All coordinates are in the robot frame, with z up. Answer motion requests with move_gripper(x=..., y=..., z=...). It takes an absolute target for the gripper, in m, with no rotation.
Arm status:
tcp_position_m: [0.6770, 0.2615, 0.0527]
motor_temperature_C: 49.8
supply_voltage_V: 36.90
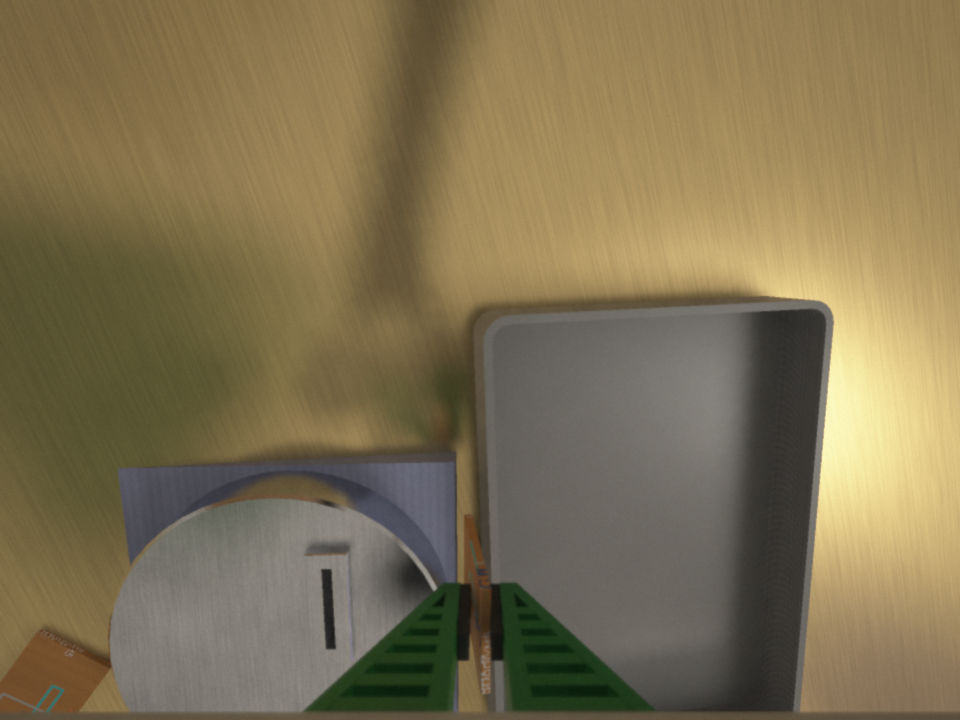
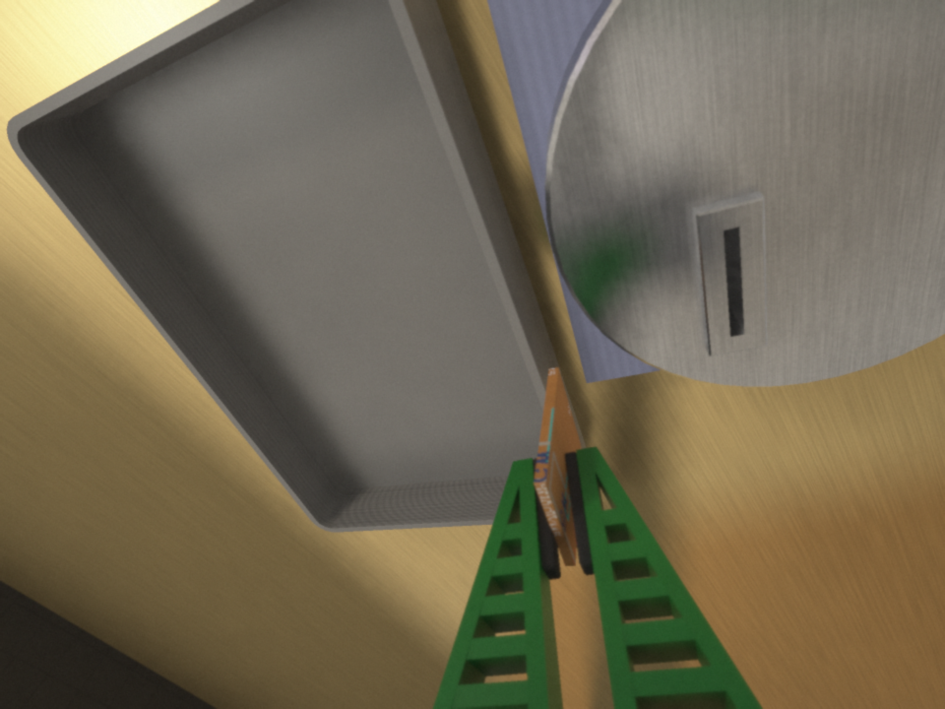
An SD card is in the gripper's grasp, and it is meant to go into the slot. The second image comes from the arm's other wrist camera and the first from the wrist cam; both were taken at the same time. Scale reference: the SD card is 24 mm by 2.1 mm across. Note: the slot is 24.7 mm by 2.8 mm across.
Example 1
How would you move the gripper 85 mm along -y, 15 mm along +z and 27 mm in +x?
move_gripper(x=0.7040, y=0.1765, z=0.0677)
